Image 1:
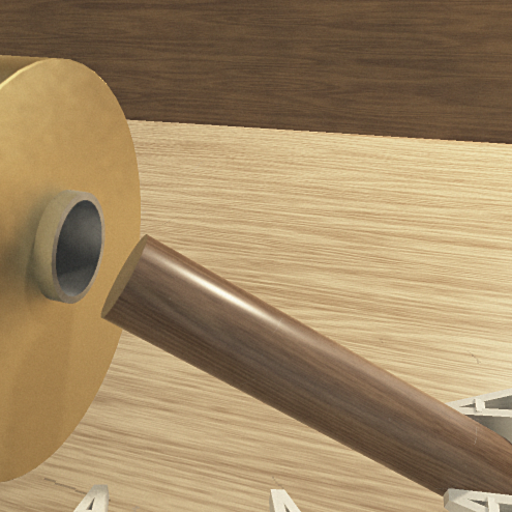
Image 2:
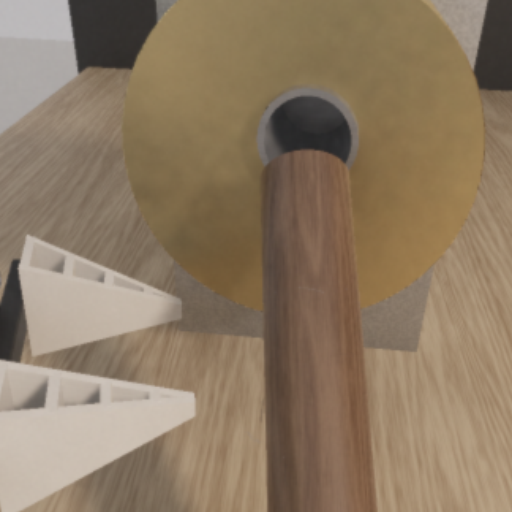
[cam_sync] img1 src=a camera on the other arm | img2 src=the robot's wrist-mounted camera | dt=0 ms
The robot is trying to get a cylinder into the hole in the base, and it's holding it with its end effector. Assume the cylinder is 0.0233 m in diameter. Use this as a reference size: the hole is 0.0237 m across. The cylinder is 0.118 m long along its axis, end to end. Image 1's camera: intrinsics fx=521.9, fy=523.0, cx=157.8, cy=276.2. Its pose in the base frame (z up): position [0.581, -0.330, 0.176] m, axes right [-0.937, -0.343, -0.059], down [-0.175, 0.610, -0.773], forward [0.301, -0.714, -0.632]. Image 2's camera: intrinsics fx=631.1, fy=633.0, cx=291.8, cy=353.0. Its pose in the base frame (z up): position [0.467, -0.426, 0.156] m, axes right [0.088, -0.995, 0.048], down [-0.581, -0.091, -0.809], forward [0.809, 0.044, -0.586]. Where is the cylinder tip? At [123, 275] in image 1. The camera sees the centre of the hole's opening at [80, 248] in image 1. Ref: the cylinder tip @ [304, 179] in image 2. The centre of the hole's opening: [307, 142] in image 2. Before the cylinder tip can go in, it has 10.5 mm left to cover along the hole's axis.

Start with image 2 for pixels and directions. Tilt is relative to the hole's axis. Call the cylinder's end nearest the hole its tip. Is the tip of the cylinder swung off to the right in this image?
No.
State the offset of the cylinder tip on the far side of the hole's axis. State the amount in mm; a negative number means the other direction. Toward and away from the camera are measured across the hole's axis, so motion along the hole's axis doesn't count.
6.3
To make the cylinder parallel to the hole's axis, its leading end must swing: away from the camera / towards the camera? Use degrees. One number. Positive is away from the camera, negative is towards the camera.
31
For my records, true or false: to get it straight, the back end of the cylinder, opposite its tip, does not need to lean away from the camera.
True
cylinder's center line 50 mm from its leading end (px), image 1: [289, 366]
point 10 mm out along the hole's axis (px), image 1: [118, 255]
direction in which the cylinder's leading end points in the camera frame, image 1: [-0.86, -0.48, -0.18]
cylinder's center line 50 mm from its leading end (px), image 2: [314, 358]
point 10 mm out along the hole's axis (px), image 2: [304, 154]
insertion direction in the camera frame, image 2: [0.09, -0.58, 0.81]
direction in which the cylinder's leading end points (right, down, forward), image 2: [-0.04, -0.93, 0.37]
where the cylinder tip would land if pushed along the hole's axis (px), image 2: [307, 165]
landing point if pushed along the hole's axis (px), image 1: [85, 268]
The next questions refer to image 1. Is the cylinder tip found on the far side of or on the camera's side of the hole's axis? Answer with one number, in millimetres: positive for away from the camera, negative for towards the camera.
4.5
